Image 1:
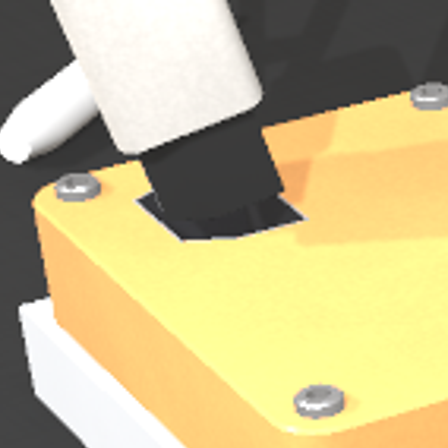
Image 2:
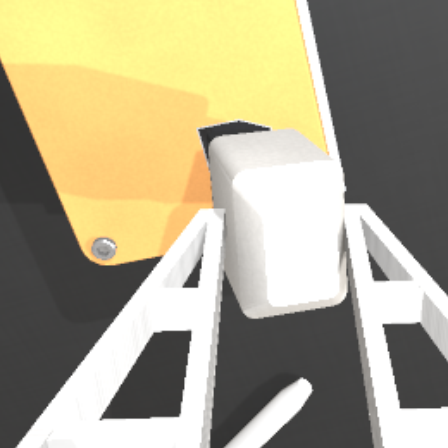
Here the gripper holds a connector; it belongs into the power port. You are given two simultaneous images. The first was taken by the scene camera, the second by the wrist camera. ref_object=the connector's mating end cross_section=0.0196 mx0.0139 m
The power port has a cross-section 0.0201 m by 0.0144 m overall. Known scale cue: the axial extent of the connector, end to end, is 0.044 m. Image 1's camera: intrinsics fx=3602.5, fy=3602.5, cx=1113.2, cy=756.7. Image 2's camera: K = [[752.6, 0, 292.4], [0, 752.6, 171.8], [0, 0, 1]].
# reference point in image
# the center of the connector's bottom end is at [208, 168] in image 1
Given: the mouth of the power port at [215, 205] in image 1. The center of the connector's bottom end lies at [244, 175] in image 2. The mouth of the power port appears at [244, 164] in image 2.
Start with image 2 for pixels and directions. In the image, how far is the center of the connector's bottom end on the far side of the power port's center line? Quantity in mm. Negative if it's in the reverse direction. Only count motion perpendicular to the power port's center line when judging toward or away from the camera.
0.0

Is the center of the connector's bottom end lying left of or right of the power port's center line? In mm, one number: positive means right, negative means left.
0.2

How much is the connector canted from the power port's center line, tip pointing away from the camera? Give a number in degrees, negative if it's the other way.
14

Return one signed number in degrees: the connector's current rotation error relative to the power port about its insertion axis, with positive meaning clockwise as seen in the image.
11

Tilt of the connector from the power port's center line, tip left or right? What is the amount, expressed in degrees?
12 deg left

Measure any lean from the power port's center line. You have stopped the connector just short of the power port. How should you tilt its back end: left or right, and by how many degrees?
Left, 12°
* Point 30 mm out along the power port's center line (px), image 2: [239, 245]
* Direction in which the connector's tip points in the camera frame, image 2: [-0.26, -0.26, 0.93]
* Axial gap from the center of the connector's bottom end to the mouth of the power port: 4.9 mm
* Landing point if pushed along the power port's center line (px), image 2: [244, 164]
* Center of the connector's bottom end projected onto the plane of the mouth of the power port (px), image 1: [214, 206]

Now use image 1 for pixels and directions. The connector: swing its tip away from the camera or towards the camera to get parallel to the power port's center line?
Towards

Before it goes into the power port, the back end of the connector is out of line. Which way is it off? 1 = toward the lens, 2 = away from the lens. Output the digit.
1
